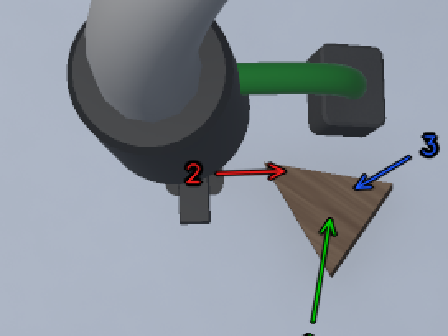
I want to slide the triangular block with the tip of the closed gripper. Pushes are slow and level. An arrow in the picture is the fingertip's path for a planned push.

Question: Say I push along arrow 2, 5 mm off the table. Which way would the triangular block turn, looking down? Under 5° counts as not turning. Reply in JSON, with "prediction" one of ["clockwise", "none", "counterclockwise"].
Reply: {"prediction": "clockwise"}
